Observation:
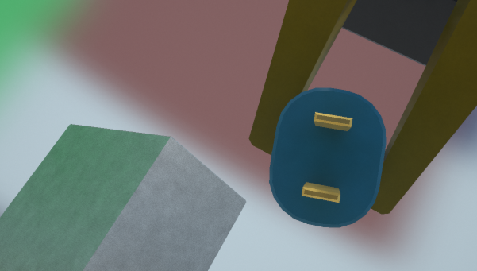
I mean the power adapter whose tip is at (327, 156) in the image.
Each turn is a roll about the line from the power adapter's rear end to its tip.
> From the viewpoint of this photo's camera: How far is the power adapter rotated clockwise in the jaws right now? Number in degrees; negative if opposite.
-17.8
